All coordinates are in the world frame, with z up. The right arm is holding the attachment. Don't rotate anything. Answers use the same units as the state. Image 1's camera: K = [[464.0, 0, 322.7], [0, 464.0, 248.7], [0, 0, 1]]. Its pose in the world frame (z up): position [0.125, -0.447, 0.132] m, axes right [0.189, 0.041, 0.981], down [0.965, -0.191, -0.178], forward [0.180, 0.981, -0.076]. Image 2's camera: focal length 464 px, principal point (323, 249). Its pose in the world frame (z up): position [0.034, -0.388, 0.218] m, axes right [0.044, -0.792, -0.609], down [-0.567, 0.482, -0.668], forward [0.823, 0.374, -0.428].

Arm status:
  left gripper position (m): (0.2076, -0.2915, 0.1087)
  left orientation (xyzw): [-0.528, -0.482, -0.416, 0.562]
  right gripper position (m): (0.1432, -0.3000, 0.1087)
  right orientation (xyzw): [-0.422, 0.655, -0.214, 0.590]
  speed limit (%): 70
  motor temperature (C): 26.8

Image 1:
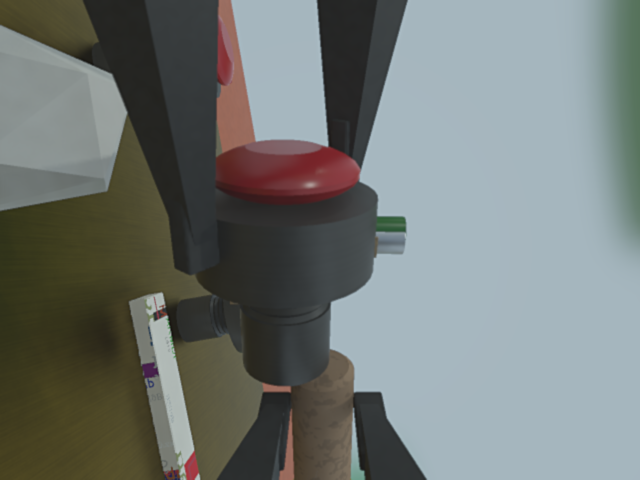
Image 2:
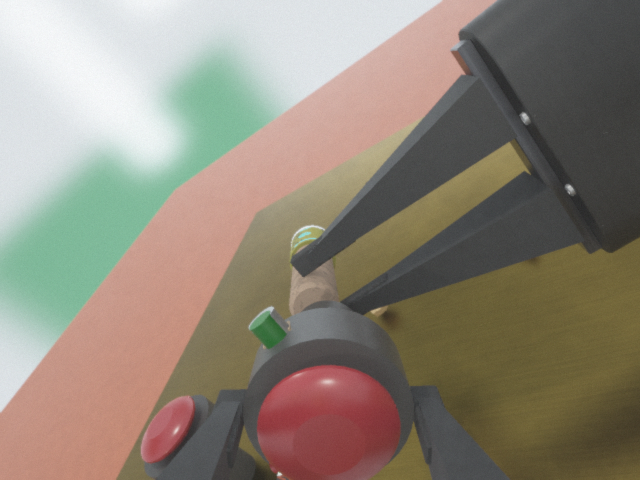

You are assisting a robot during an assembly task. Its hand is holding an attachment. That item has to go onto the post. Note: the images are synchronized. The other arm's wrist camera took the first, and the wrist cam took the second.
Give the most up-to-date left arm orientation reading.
[-0.528, -0.482, -0.416, 0.562]

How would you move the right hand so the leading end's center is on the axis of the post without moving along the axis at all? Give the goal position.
(0.1463, -0.3022, 0.1214)
